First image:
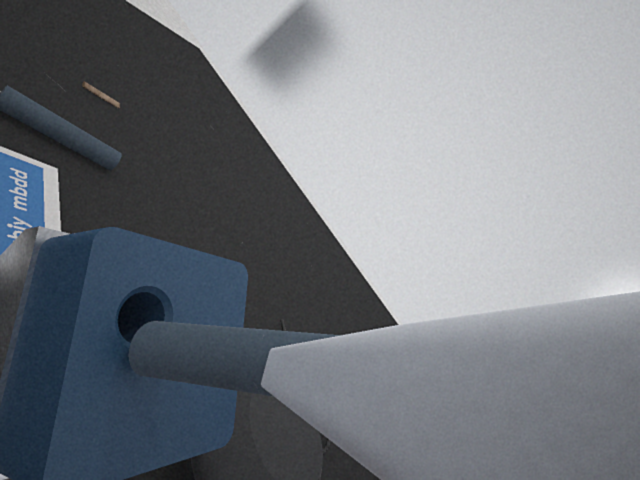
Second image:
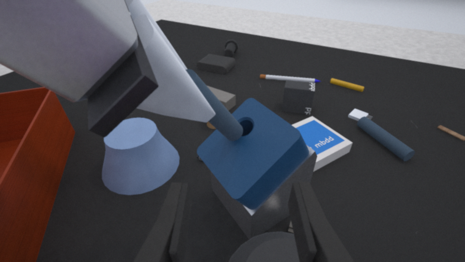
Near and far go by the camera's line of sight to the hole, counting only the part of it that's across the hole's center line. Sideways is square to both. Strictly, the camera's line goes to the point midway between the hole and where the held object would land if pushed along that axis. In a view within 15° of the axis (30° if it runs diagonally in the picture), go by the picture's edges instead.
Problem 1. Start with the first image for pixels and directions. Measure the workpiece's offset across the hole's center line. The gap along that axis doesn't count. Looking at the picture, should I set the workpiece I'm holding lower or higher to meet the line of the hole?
higher

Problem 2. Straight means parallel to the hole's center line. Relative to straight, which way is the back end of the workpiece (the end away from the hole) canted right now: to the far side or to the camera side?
Far side

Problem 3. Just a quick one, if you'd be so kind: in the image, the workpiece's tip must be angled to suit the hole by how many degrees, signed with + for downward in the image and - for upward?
+2°

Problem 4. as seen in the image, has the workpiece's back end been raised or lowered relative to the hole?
it's been lowered.
